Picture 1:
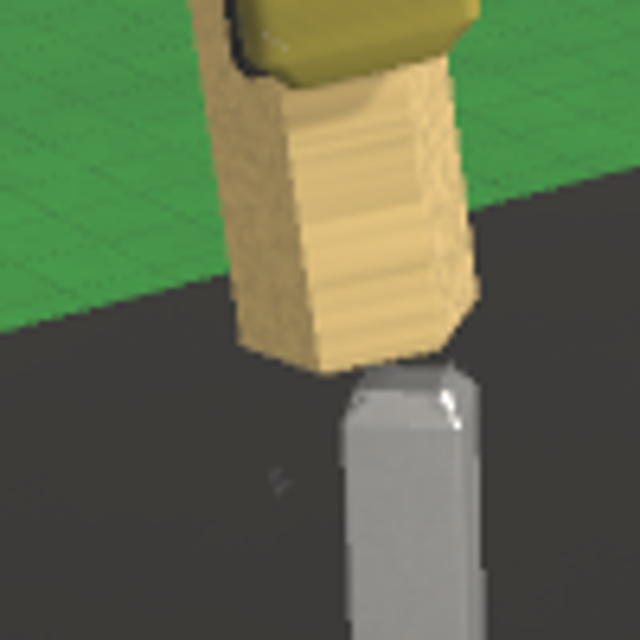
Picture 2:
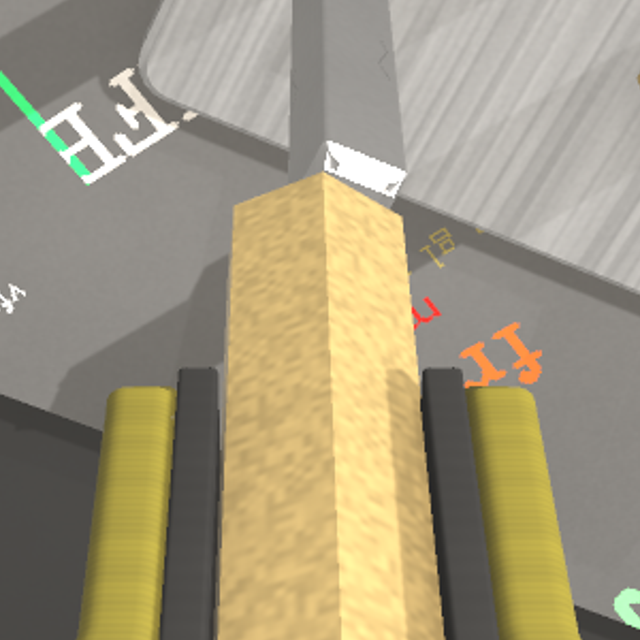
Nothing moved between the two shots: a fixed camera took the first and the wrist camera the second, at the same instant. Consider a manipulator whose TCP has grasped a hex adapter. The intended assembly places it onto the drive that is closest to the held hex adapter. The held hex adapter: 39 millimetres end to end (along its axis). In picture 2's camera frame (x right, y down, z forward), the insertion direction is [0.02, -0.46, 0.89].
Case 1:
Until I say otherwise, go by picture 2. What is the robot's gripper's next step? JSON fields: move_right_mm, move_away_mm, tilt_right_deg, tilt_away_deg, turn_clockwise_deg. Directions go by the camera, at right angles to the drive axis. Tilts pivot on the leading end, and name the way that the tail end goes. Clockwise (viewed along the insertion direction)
{"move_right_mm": 2.3, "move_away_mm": -1.8, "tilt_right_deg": -1, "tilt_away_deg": -6, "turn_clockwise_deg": 20}
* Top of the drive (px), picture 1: (408, 379)
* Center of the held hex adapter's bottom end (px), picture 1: (360, 325)
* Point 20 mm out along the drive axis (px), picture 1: (396, 12)
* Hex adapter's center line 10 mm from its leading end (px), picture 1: (335, 149)
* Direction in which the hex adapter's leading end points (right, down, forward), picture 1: [0.16, 0.88, 0.45]
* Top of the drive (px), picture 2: (347, 203)
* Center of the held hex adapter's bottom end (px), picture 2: (313, 246)
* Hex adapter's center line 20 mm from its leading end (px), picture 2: (319, 466)
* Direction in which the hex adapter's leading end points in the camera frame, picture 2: [0.00, -0.55, 0.84]
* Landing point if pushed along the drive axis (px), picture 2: (313, 227)
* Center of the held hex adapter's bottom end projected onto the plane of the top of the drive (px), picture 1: (362, 369)
